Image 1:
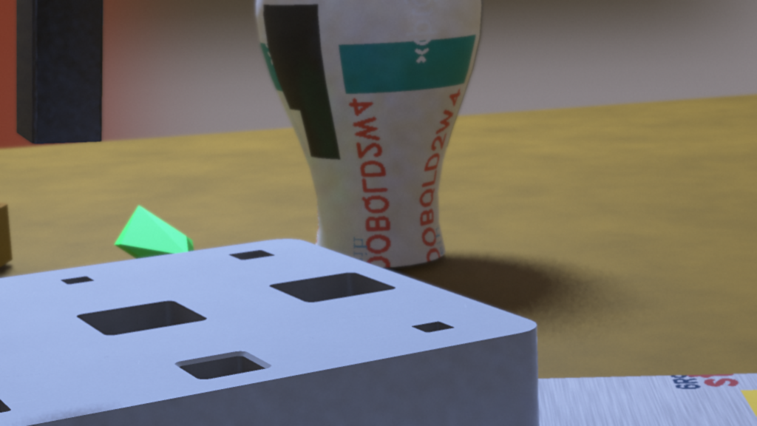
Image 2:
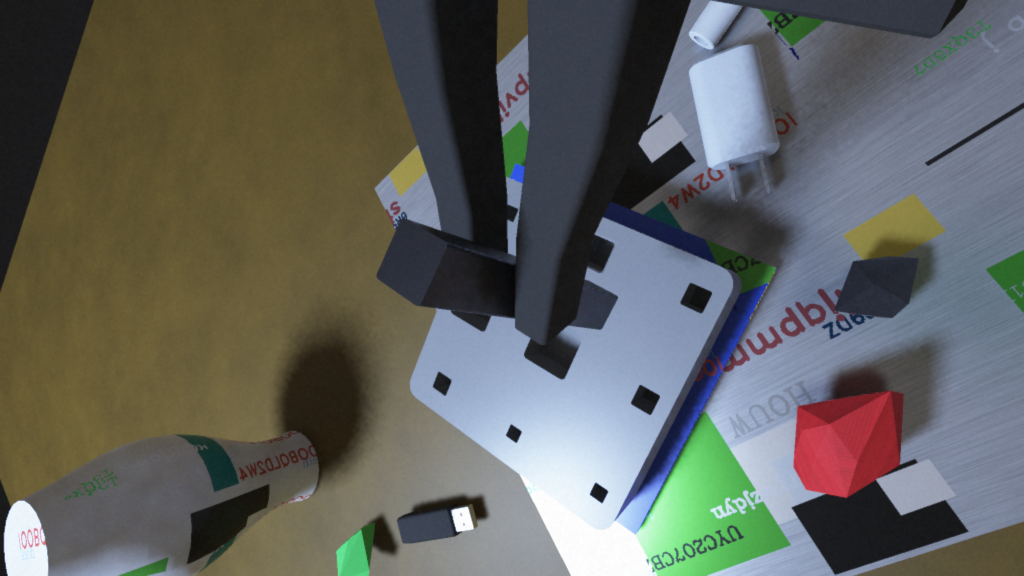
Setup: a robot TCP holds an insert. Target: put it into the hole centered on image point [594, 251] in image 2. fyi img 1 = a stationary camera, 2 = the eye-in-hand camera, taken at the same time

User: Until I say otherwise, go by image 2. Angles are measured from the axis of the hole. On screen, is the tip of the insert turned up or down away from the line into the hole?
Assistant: down

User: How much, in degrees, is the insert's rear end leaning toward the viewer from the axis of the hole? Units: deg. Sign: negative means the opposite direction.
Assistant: -2

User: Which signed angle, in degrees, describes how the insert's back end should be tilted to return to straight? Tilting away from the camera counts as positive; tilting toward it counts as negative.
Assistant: -2°

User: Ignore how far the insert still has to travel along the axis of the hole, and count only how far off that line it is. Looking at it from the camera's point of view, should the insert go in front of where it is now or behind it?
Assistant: behind

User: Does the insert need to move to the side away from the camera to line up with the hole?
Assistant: Yes

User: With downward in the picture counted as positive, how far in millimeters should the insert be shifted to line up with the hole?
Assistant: -19.4 mm

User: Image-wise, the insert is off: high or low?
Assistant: Low

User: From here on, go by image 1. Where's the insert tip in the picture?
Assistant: (58, 136)

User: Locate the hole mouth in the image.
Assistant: (222, 364)

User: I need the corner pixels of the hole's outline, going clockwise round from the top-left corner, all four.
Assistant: (176, 362), (241, 351), (269, 366), (202, 379)

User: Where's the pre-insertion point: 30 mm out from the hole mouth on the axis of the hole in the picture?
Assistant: (212, 203)

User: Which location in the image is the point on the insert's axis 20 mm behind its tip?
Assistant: (59, 24)

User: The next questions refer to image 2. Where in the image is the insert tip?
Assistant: (593, 304)

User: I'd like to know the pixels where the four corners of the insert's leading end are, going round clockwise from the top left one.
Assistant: (587, 279), (619, 296), (601, 330), (570, 313)

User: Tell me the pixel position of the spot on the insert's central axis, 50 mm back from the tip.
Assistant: (518, 287)

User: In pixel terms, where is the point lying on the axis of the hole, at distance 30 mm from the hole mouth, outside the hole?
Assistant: (565, 245)

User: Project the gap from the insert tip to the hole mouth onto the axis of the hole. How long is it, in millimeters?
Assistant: 43.3 mm

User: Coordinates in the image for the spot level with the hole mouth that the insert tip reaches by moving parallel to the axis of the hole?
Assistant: (631, 303)

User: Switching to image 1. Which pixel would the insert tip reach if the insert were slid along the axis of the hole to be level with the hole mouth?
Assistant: (77, 370)

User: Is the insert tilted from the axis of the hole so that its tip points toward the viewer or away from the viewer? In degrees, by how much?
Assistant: away, 3°

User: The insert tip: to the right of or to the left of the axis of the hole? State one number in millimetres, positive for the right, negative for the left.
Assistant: -26.3

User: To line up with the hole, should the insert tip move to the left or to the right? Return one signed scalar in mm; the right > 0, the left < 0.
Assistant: 26.3
